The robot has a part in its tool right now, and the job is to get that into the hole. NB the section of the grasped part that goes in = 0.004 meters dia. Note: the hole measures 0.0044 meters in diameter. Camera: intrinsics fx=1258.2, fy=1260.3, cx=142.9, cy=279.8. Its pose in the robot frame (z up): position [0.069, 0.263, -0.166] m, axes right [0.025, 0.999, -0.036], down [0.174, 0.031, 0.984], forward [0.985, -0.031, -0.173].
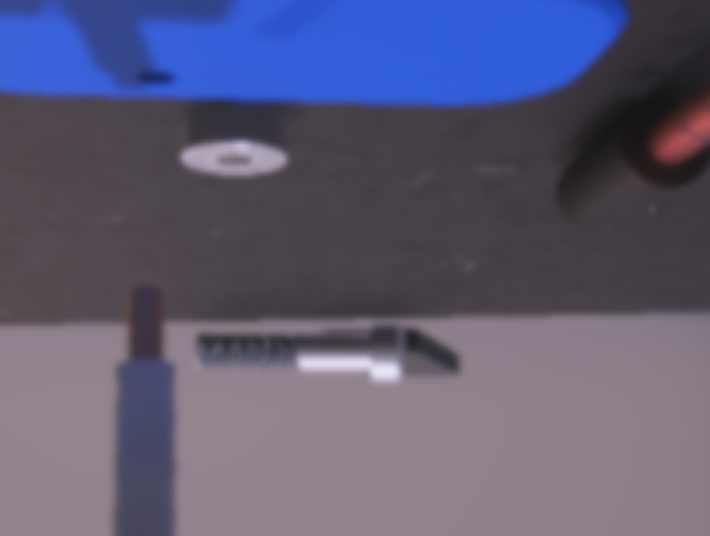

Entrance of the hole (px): [156, 78]
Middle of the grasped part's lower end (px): [146, 295]
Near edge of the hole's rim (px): [156, 71]
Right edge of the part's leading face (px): [164, 296]
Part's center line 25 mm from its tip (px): [144, 498]
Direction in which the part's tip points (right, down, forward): [0.01, -0.78, 0.62]
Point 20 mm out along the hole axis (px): [149, 257]
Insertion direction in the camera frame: [0.04, -0.98, 0.17]
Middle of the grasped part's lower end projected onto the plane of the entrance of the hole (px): [154, 91]
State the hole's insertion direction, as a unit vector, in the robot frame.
[0.00, 0.00, -1.00]
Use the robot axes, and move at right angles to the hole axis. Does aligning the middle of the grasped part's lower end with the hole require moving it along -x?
Yes
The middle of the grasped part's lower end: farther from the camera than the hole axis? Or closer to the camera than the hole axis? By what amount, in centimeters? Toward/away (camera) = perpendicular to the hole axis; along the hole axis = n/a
Farther, 0.47 cm
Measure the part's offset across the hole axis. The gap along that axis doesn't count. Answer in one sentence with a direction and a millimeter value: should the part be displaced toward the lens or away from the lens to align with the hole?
It should be displaced 4.7 mm toward the lens.
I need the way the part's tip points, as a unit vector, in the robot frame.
[0.48, -0.03, -0.88]
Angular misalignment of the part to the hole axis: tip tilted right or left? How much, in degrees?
Left, 1°
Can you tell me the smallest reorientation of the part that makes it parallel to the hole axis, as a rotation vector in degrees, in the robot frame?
[2, 28, 0]
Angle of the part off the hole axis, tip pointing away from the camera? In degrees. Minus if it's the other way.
28
